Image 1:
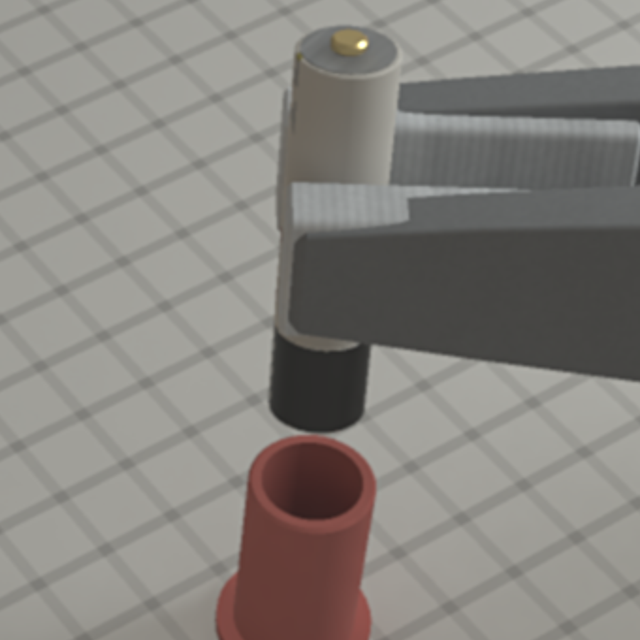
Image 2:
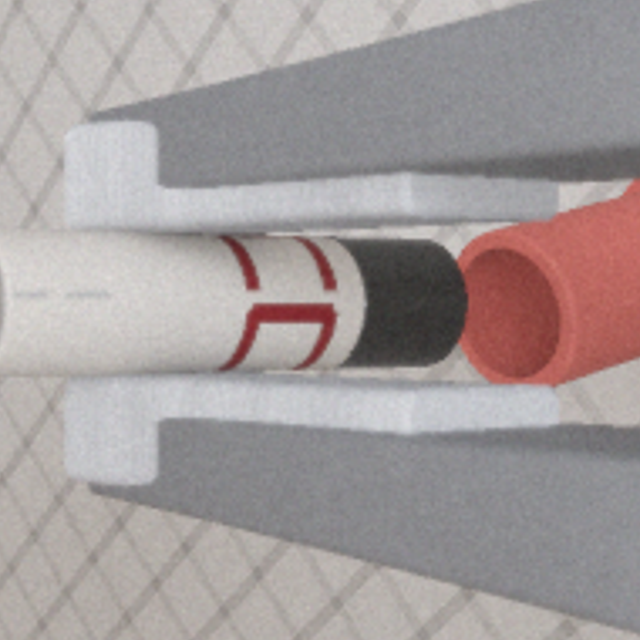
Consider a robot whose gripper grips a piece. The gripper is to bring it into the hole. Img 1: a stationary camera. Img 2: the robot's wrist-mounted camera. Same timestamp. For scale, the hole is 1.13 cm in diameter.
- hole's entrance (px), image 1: [312, 480]
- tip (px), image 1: [316, 407]
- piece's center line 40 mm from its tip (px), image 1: [345, 84]
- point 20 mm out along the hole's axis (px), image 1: [329, 359]
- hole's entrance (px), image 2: [507, 313]
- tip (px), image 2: [424, 303]
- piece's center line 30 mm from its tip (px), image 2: [128, 303]
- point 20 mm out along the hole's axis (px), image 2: [337, 365]
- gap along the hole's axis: 9.2 mm
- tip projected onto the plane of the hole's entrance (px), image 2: [500, 281]
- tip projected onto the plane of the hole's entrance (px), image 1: [308, 461]

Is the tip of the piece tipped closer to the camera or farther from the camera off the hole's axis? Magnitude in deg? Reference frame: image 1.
closer, 11°

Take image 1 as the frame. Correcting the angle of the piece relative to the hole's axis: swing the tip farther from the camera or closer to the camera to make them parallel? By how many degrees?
farther, 11°

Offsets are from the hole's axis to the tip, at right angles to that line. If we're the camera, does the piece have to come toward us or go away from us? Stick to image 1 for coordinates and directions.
toward us

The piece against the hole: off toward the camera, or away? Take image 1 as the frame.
away

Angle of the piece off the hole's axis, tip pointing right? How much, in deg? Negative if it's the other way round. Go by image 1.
2

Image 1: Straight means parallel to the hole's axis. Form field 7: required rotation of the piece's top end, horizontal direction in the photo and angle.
Right, 2°
